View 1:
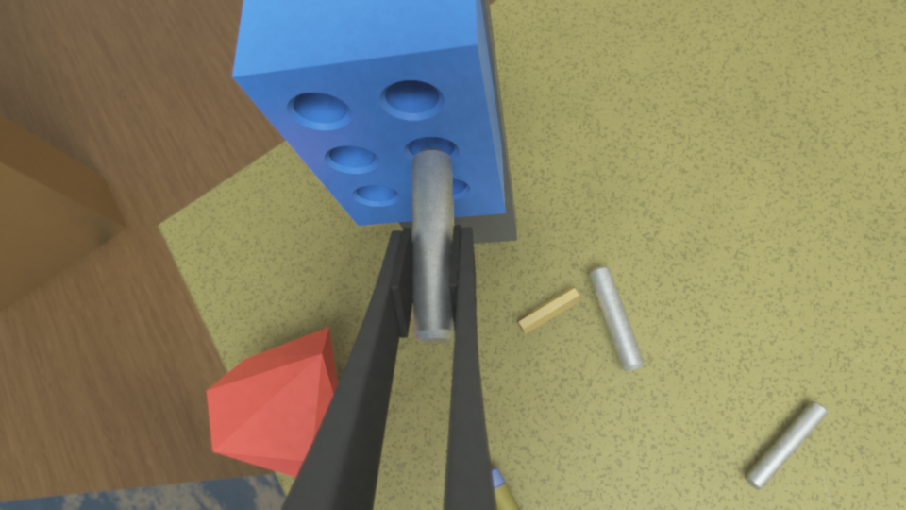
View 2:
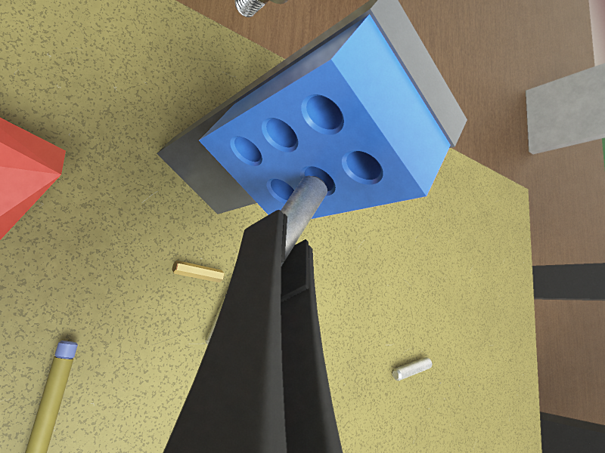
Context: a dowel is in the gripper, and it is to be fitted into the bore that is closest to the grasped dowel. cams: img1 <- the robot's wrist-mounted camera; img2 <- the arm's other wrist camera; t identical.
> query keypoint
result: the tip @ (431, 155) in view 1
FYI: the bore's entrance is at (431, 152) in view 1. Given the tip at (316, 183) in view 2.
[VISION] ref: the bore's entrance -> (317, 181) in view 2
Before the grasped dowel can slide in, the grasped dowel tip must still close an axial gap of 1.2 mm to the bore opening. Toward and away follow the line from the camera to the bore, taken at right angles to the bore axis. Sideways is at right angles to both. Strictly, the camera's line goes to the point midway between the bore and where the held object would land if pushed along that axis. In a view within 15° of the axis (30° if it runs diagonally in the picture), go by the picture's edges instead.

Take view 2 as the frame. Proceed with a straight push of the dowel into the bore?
Yes. It's lined up and straight, so slide it straight in.
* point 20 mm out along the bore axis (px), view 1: (432, 213)
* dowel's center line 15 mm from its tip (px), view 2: (299, 209)
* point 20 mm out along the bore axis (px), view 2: (294, 215)
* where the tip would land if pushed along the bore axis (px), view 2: (317, 181)
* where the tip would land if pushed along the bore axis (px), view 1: (431, 151)
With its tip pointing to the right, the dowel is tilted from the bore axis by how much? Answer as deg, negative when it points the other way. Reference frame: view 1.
-0.8
